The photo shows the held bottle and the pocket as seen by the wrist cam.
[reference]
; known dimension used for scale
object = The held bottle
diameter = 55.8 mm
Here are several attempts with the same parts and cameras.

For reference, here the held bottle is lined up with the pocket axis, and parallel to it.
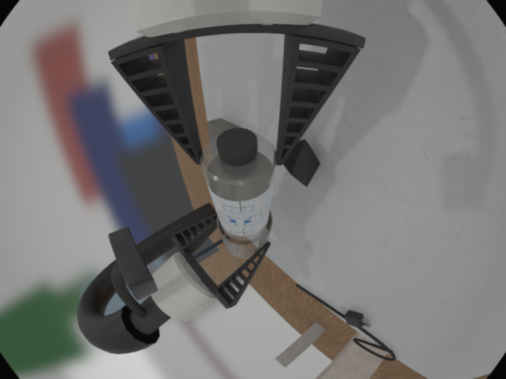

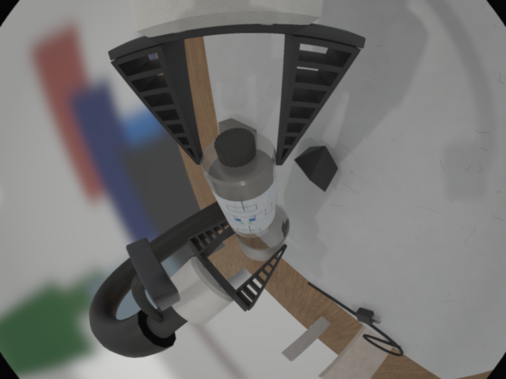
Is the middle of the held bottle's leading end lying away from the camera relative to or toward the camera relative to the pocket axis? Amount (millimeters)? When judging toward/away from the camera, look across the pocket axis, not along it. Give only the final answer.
Away, 8 mm
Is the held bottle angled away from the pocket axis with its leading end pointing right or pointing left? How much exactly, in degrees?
Right, 3.5°
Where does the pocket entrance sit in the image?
[261, 223]
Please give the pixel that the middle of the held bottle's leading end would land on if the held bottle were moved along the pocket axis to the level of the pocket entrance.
[251, 217]
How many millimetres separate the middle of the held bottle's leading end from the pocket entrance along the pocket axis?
Can't tell exactly at this size: probably 0 to 7 mm. A closer look would settle it.

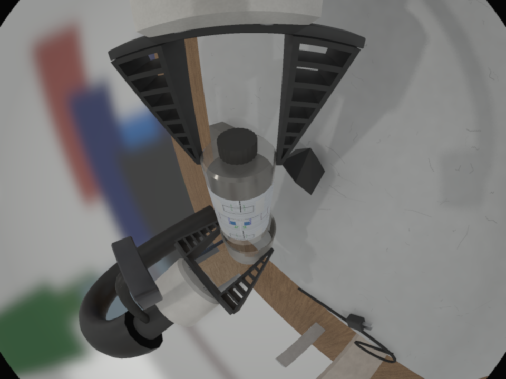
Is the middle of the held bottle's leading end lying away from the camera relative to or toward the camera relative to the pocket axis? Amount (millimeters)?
Away, 2 mm
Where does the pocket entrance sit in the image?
[247, 226]
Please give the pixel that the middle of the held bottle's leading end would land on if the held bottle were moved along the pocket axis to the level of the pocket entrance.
[244, 225]
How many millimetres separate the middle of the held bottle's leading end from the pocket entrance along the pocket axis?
Can't tell exactly at this size: probably 0 to 7 mm. A closer look would settle it.

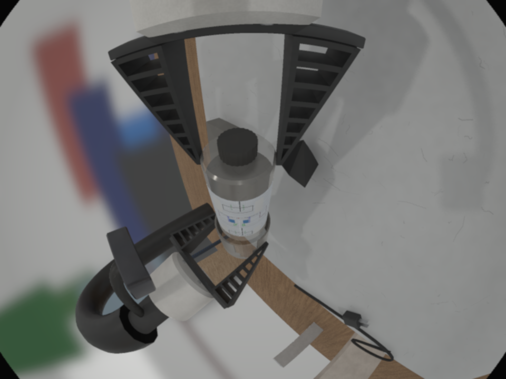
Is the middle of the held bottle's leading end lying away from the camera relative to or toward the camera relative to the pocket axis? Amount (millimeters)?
0 mm
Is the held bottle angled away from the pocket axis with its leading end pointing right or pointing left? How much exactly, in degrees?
Left, 0.6°
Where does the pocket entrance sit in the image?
[242, 219]
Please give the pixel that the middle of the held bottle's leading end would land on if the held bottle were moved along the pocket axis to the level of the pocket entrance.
[242, 219]
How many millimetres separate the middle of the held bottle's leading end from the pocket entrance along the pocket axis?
Can't tell exactly at this size: probably 0 to 4 mm. A closer look would settle it.

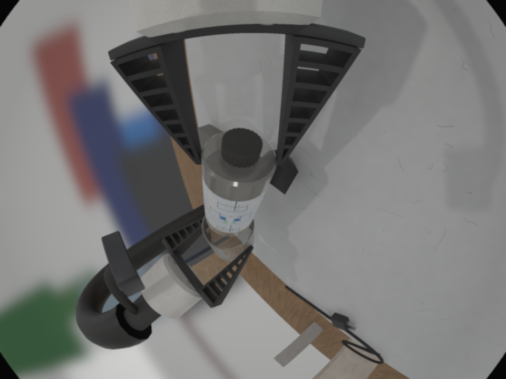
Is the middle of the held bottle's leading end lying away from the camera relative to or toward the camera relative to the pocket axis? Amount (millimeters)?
Away, 4 mm
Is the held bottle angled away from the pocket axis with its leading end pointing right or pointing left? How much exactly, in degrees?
Left, 9.7°
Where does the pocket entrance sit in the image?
[227, 224]
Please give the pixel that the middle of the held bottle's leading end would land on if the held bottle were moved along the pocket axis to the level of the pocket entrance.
[230, 220]
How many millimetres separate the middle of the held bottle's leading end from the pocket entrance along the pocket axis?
Can't tell exactly at this size: probably 0 to 18 mm. A closer look would settle it.

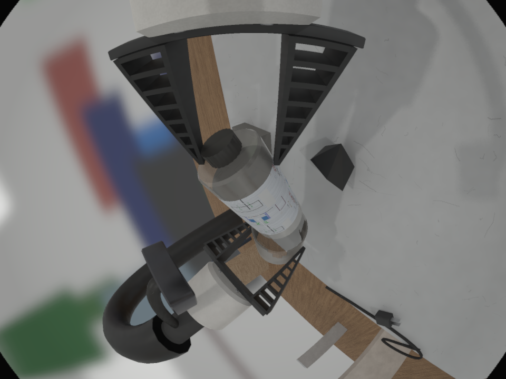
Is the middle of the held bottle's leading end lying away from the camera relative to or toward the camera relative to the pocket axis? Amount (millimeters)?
Away, 7 mm
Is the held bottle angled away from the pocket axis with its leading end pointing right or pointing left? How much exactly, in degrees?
Right, 20.7°
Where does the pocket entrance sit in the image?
[279, 226]
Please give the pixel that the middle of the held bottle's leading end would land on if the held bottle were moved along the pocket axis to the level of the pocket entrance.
[278, 221]
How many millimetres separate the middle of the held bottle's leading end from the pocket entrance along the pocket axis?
Can't tell exactly at this size: probably 0 to 15 mm. A closer look would settle it.

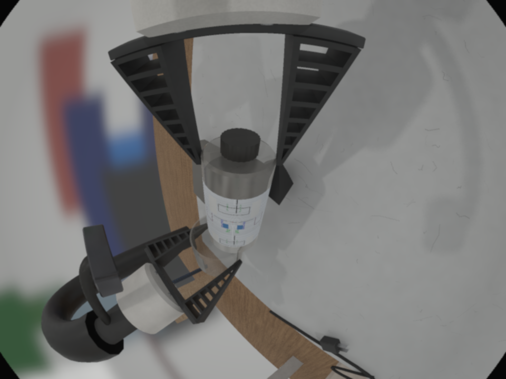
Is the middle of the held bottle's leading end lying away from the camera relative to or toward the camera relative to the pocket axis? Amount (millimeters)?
Toward, 4 mm
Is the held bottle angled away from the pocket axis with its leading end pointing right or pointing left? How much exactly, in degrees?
0.0°
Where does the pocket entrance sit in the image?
[217, 235]
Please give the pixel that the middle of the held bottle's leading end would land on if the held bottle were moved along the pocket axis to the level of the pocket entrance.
[233, 238]
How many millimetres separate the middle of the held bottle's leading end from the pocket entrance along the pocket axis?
14 mm

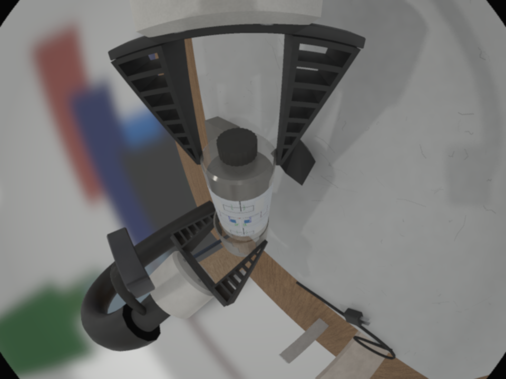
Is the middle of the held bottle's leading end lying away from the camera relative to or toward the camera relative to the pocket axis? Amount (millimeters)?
Toward, 3 mm
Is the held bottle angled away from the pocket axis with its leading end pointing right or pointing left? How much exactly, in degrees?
Left, 1.5°
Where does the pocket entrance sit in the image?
[240, 218]
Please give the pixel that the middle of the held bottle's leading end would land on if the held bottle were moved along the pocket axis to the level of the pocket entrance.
[244, 219]
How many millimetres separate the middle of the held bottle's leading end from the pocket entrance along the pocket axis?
Can't tell exactly at this size: probably 0 to 4 mm. A closer look would settle it.
